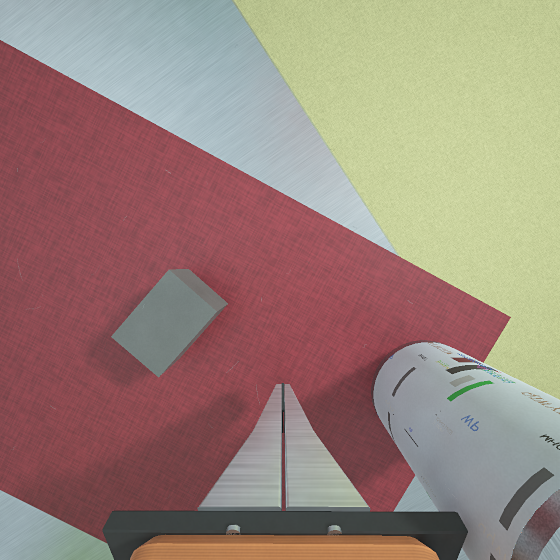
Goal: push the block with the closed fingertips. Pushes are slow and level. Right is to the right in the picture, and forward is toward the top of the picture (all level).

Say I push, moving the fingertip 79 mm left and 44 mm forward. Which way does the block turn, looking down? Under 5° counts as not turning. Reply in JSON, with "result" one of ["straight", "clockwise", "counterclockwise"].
{"result": "clockwise"}
